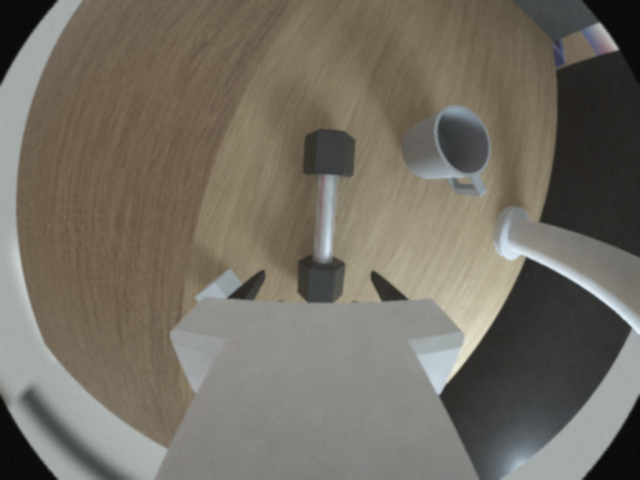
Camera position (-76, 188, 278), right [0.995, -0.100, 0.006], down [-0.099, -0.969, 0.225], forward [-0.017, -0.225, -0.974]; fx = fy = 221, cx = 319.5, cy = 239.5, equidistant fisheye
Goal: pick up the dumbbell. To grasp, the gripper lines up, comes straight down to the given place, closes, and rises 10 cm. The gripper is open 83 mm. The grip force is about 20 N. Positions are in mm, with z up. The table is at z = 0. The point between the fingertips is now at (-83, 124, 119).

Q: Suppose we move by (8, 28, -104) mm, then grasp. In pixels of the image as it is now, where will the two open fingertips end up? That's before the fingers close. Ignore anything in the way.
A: (288, 220) and (356, 220)

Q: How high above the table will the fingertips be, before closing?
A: 15 mm

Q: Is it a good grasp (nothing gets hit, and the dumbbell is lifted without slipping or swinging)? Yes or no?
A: Yes

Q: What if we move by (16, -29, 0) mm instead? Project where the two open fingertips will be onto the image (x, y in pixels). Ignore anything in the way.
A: (290, 305) and (388, 304)

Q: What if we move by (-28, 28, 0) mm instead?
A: (226, 242) and (332, 243)

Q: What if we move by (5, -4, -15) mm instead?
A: (275, 270) and (372, 271)

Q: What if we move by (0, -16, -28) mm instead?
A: (275, 279) and (364, 279)

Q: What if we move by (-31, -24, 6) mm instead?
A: (234, 305) and (334, 308)

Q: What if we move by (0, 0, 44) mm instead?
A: (249, 300) and (385, 301)

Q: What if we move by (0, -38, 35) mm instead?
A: (265, 339) and (380, 339)

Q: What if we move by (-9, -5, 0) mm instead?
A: (255, 280) and (359, 281)
